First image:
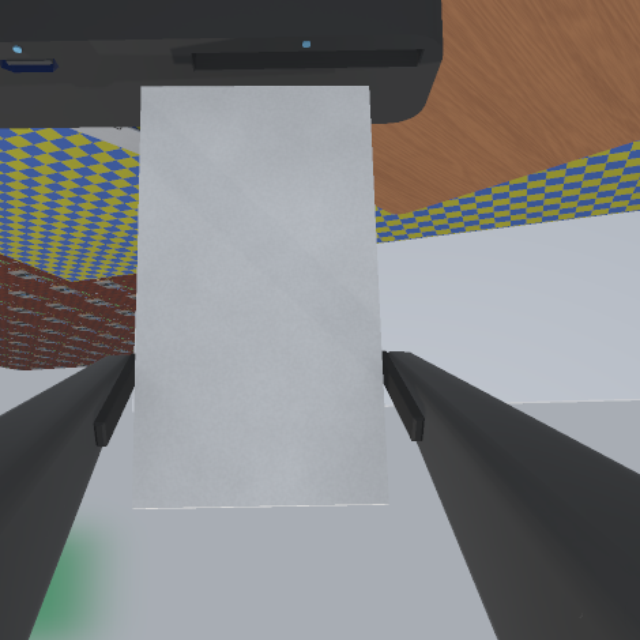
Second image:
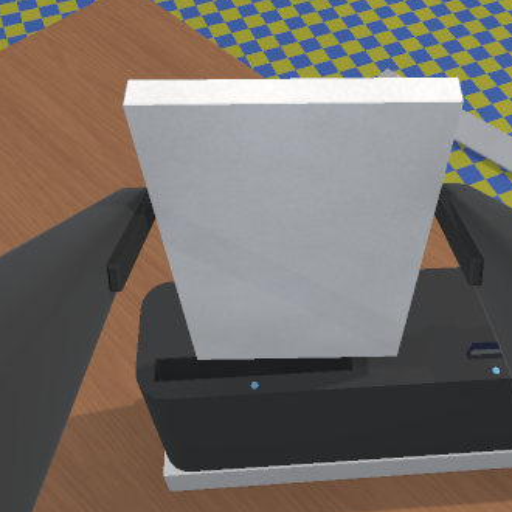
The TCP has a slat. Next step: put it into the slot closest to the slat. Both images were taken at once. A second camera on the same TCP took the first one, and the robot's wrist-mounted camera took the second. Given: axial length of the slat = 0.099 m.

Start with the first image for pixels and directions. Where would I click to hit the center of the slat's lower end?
[255, 92]
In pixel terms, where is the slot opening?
[305, 61]
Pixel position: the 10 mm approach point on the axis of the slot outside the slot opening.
[305, 98]
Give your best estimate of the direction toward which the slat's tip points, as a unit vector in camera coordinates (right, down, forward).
[-0.02, -0.99, 0.17]
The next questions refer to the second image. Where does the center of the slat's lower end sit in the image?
[297, 348]
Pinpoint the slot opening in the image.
[253, 363]
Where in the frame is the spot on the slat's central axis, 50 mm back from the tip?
[296, 251]
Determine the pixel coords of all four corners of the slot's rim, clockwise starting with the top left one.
[155, 358], [349, 347], [352, 369], [154, 380]
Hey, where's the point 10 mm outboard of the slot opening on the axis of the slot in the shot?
[252, 348]
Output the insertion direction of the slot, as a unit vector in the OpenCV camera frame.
[-0.03, 0.62, 0.79]
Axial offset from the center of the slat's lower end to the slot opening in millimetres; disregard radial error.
8 mm
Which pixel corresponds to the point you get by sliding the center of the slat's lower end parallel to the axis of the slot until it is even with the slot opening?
[296, 361]
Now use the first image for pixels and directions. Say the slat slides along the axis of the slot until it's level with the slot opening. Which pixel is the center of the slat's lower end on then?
[255, 62]
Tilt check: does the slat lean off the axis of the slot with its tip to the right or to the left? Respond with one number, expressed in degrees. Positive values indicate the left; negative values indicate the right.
1
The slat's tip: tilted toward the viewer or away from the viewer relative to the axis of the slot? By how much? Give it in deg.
away, 1 degree
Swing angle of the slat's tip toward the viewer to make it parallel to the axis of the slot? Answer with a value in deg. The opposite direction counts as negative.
1
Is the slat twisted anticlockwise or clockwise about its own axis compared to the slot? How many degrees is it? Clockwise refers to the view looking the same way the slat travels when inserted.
clockwise, 3 degrees
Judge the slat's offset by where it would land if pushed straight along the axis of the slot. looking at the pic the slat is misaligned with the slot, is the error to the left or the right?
to the left
